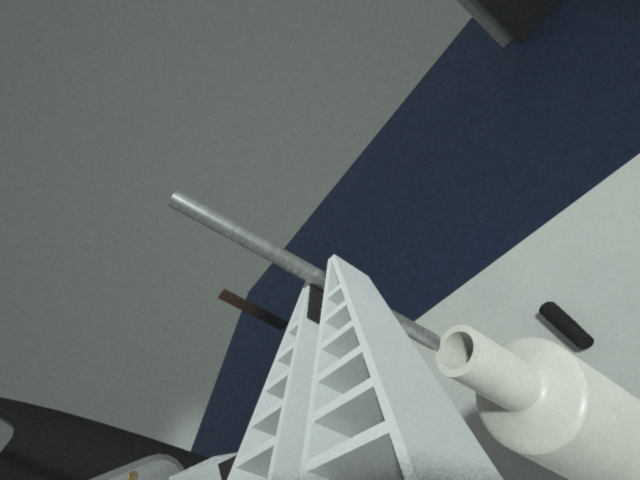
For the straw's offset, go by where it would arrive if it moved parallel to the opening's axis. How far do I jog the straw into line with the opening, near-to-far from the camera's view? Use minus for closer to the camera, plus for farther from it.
-8.2 mm

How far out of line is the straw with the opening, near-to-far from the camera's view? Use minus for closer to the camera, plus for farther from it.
+8.2 mm

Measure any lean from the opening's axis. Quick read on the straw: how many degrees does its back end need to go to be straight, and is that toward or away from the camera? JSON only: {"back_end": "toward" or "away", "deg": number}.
{"back_end": "toward", "deg": 5}

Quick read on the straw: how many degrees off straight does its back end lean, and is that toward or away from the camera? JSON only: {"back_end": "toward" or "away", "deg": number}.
{"back_end": "away", "deg": 5}

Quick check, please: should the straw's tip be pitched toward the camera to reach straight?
No
